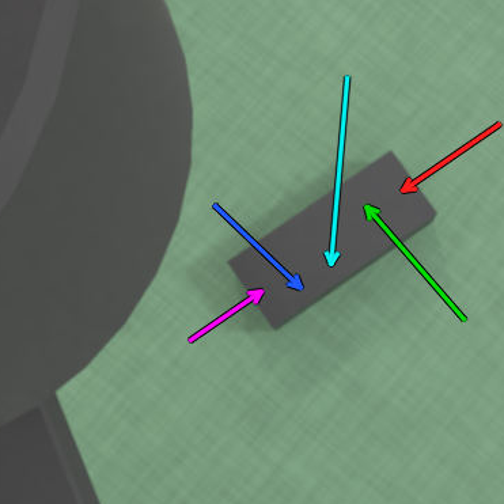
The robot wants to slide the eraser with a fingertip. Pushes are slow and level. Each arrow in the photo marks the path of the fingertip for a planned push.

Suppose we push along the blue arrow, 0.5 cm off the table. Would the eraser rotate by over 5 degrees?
Yes.
